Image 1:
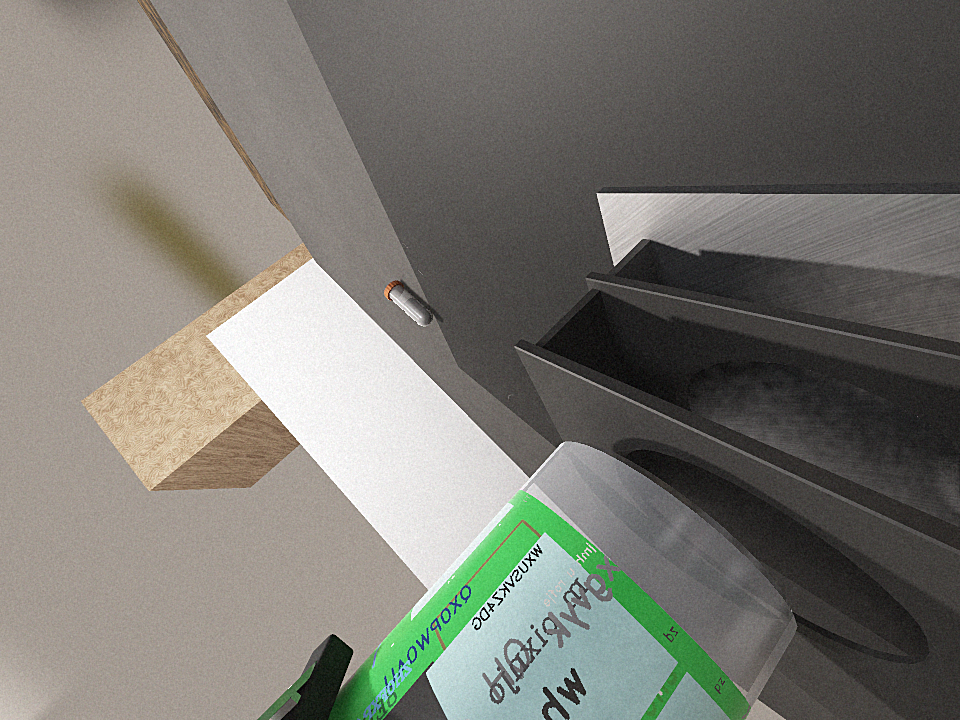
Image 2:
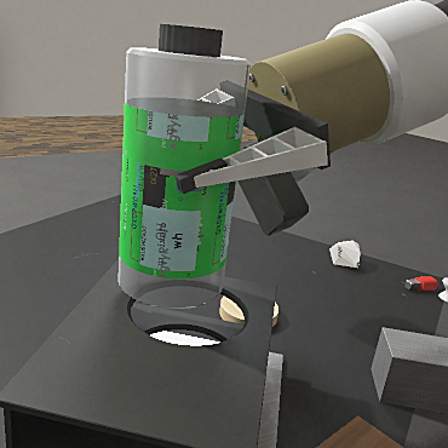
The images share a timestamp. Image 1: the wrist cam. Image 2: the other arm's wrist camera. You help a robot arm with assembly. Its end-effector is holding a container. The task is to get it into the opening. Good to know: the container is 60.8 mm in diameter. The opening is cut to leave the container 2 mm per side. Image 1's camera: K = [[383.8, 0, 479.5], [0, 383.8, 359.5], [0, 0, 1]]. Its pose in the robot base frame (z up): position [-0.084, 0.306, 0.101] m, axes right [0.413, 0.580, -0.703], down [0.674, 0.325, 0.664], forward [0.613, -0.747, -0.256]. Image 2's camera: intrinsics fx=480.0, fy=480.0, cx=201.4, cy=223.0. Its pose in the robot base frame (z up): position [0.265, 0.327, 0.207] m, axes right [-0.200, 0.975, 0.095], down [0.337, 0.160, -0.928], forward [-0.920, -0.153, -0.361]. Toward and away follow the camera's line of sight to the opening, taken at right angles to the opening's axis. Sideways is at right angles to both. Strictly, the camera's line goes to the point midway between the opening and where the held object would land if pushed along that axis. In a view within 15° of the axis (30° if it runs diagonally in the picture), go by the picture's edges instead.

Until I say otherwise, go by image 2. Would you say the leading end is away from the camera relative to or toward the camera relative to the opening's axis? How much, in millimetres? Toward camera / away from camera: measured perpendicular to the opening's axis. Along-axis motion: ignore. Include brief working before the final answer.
Image 2: leading end at (170, 283), opening at (188, 308)
Image 1: leading end at (657, 522), opening at (734, 548)
Let g be the gap along the axis, d the offset away from image 2's camera, and s the offset to the right in image 2
s ≈ -11.5 mm
In image 2 it looks 13.8 mm out along the axis: 0.85 g + 0.52 d + 0.01 s = 13.8
In image 1 it looks 5.7 mm out along the axis: 0.95 g - 0.28 d - 0.11 s = 5.7
Solving: g = 8.5 mm, d = 12.9 mm
Answer: away, 12.9 mm
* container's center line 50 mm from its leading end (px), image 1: (526, 696)
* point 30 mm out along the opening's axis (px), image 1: (664, 651)
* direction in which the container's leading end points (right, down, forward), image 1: [0.70, -0.66, 0.26]
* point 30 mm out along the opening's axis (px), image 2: (193, 261)
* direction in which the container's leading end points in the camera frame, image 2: [-0.10, 0.93, 0.36]
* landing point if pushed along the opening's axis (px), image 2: (169, 295)
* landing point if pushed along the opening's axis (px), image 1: (676, 497)
